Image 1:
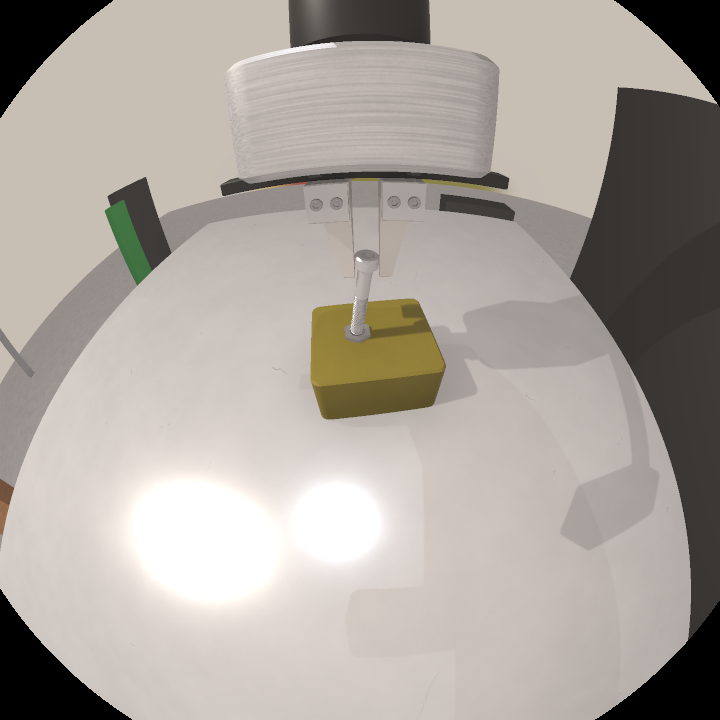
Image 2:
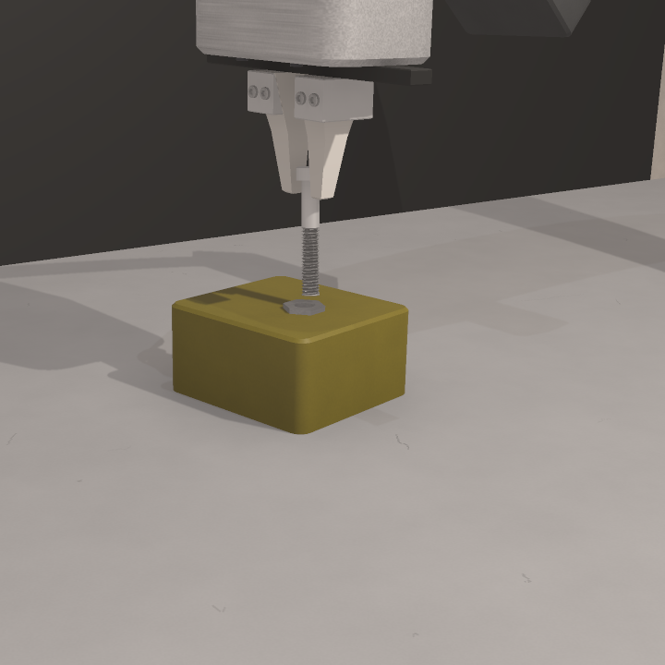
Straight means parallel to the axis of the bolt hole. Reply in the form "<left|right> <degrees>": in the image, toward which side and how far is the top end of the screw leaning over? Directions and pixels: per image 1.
right 8
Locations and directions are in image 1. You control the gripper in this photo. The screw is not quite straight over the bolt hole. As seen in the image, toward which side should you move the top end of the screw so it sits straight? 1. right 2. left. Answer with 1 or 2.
2
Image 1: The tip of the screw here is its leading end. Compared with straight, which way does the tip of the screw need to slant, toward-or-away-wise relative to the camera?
Toward the camera
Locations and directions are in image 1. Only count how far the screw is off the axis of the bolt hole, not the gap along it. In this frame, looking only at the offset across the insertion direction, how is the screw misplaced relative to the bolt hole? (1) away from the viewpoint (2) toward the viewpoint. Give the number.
2
